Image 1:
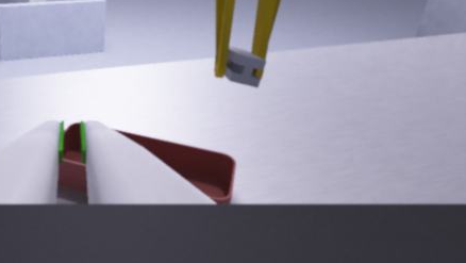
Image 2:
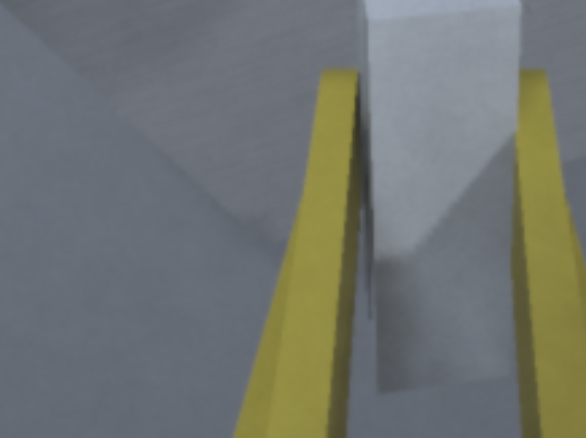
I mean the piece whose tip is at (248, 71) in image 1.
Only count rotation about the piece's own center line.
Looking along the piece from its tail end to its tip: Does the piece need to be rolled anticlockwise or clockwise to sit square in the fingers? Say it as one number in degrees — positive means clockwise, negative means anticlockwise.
9
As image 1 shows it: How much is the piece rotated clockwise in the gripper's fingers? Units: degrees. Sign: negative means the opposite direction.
9
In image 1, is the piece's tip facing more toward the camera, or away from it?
Toward
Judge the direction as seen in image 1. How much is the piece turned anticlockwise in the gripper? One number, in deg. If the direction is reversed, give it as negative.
-9
